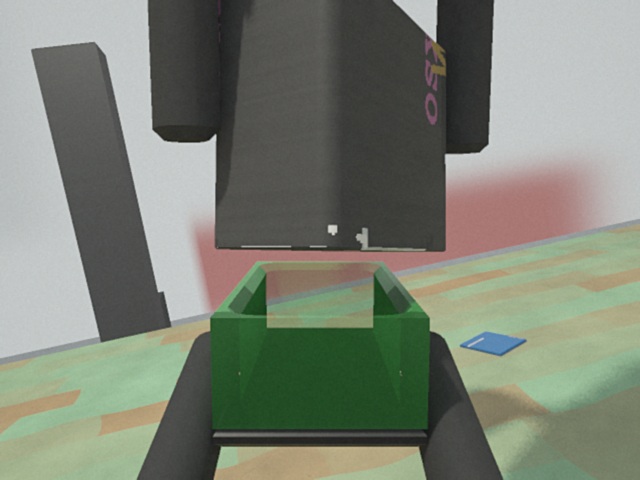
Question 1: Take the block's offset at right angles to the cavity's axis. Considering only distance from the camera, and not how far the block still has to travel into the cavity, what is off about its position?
It is too close to the camera
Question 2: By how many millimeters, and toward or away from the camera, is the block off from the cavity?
7.9 mm toward the camera.
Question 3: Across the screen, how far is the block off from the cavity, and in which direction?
5.5 mm to the right
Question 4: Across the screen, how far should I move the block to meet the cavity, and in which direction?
5.5 mm to the left
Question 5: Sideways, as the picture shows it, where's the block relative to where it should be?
Too far right
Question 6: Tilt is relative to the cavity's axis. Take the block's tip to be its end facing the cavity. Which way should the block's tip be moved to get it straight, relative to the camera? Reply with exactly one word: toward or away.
away
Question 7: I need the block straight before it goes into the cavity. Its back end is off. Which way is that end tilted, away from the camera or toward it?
Away from the camera.
